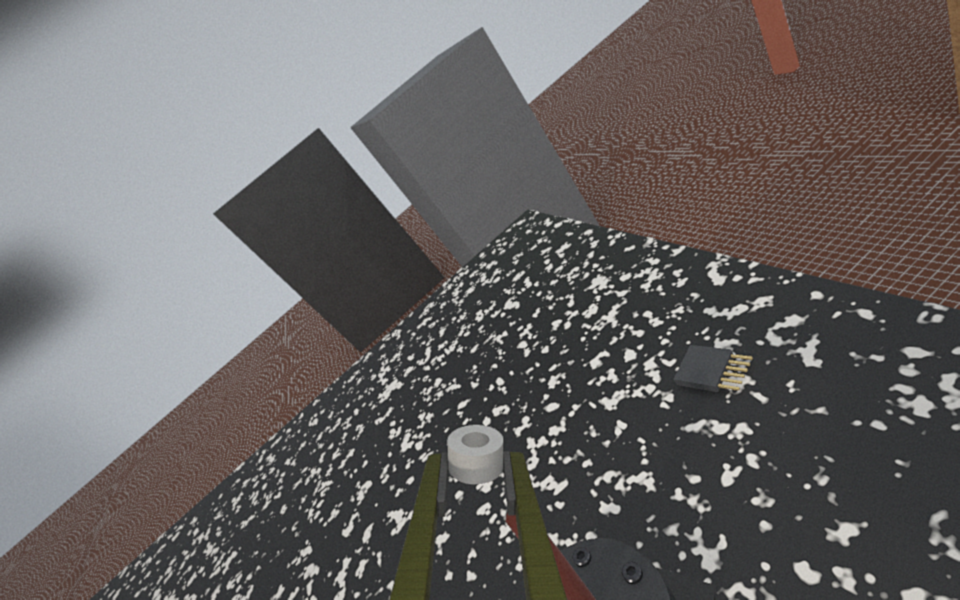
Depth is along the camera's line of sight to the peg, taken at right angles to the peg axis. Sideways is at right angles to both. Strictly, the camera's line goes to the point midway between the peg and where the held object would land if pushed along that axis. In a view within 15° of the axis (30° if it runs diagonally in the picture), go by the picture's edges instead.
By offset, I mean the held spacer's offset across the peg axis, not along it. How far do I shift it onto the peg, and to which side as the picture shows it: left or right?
1 mm to the right
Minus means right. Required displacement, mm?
-1 mm
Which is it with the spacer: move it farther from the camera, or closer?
Move it closer to the camera, 10 mm.
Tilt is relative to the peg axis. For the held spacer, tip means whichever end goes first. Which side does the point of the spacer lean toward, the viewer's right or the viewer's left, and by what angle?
The viewer's left, 30°
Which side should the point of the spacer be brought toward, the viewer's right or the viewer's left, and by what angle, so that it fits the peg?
The viewer's right, 30°
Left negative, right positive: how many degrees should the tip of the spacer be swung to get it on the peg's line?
30°
